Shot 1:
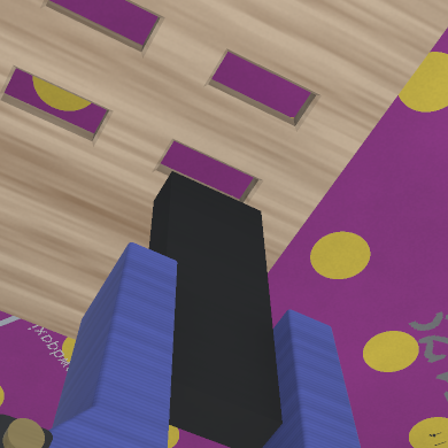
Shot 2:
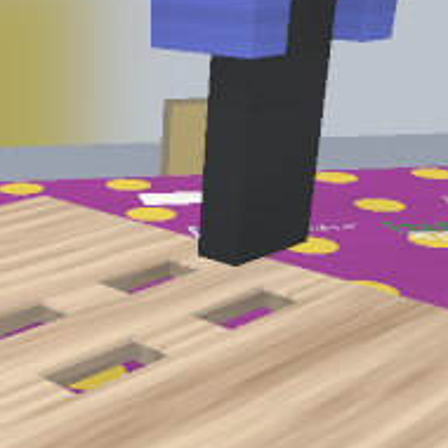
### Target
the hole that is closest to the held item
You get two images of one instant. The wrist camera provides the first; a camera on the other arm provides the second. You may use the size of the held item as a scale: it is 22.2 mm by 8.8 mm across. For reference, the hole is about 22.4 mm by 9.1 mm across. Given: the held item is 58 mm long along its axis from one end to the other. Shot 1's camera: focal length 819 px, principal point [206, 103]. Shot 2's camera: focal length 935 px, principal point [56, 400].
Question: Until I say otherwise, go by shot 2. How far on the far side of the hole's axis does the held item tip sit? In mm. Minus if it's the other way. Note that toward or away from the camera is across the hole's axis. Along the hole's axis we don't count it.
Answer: 0.0

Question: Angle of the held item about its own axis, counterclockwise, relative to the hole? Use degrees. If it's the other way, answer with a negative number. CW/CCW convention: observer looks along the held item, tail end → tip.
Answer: 0

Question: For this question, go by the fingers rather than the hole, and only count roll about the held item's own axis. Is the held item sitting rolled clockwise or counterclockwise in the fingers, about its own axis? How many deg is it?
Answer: 0°

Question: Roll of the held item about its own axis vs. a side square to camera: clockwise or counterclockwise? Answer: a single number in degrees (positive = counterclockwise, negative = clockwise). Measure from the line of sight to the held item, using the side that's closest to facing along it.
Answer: -35

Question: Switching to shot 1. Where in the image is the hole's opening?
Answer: [207, 176]

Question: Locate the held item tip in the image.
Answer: [207, 205]

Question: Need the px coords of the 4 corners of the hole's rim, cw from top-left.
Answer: [173, 142], [258, 181], [239, 209], [155, 172]

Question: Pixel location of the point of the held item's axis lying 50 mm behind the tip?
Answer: [207, 379]

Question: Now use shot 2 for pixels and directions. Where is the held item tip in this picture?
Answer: [253, 248]

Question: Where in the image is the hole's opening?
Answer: [248, 306]

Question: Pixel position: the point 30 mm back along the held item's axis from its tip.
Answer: [269, 82]

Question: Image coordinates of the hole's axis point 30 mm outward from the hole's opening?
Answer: [262, 150]

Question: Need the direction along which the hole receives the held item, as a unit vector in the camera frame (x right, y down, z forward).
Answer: [0.00, 0.89, 0.45]

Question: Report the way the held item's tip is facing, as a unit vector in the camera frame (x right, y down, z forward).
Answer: [0.00, 0.89, 0.45]

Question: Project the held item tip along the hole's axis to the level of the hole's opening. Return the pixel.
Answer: [248, 306]

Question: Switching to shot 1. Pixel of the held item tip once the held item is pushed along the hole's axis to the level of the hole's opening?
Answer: [207, 176]
